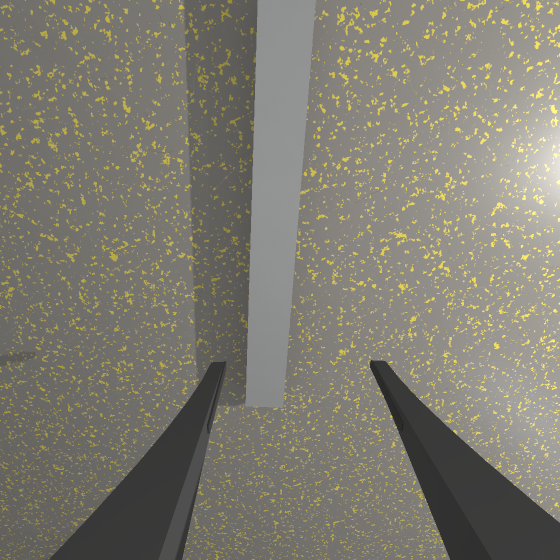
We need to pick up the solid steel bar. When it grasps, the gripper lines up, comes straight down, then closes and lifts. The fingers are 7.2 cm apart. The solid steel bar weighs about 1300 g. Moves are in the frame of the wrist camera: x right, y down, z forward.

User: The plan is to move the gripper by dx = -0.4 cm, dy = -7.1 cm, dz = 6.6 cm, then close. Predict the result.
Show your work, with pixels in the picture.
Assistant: Open fingertips: (236, 239) and (337, 239)
Their height above the table: 0.6 cm
Way in: clear.
The fingers overlap it by 1.4 cm from their tips.
Width at the pads: 3.0 cm
Once gripped, the pads press on it head-on.
Weight: about 1300 g
Center of mass: (273, 240), 0.1 cm horizontally from the middle of where it's gripped
The pads can hold that.
Answer: It's held firmly, and lifts cleanly.
